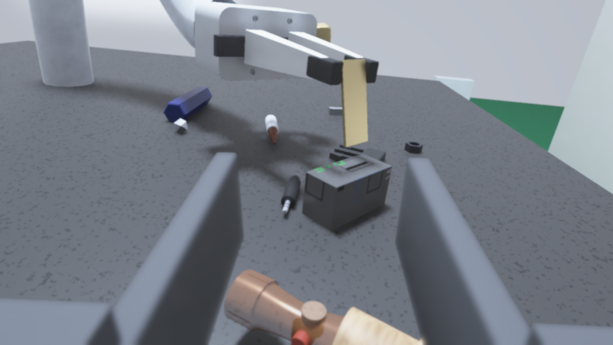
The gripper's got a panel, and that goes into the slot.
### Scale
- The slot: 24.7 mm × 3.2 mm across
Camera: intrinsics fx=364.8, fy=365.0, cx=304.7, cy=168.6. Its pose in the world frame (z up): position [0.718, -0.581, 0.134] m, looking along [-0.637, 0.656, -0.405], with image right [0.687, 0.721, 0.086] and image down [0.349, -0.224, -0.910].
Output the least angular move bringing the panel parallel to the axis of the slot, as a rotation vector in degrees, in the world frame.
[0, 13, 0]
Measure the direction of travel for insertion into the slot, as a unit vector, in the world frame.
[0.00, 0.00, -1.00]
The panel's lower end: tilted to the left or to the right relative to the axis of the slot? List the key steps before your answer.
Lower end at [356, 144]
50 mm back along its center line: [353, 70]
If it were straight, that would be at [367, 71]
The difference has a component of 14.2 px to the left
At about 1.54 px/mm, that's 14.2 / 1.54 = 9.2 mm
Its top leans asin(9.2 / 50) = 11° that way, so its lower end points to the right
=> right
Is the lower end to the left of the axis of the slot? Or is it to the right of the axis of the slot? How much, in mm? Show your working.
Lower end at [356, 144], slot at [357, 165]
Gap along the axis ≈ 16.9 mm
Pushed straight in, it lands at [352, 166]
Its miss has a component of 4.2 px to the left
Scale that way ≈ 1.4 px/mm
Offset = 4.2 / 1.4 = 3.0 mm
=> left, 3.0 mm
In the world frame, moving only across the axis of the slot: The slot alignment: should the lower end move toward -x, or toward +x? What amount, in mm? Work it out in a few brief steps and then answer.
Move to the right ≈ 3.0 mm, along [0.81, 0.59, 0.00]
Move further from the camera ≈ 2.2 mm, along [-0.59, 0.81, 0.00]
x: 3.0 × 0.81 + 2.2 × -0.59 = 1.1 mm
=> +x, 1.1 mm
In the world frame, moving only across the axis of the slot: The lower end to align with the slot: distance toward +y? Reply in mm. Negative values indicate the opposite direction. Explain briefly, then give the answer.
Move to the right ≈ 3.0 mm, along [0.81, 0.59, 0.00]
Move further from the camera ≈ 2.2 mm, along [-0.59, 0.81, 0.00]
y: 3.0 × 0.59 + 2.2 × 0.81 = 3.6 mm
=> 3.6
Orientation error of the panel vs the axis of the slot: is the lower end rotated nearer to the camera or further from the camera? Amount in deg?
nearer, 8°
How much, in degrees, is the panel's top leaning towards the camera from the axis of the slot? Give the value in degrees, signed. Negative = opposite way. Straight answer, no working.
-8
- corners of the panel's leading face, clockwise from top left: [343, 147], [365, 141], [367, 141], [346, 147]
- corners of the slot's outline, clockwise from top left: [344, 168], [365, 161], [369, 162], [347, 170]
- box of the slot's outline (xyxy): [344, 161, 369, 170]
